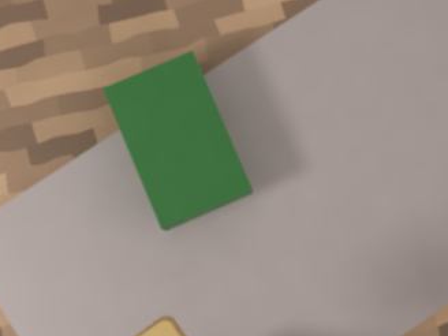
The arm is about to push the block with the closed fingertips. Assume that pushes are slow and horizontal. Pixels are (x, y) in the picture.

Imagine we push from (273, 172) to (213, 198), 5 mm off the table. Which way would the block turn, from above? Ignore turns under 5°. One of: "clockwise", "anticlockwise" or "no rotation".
clockwise
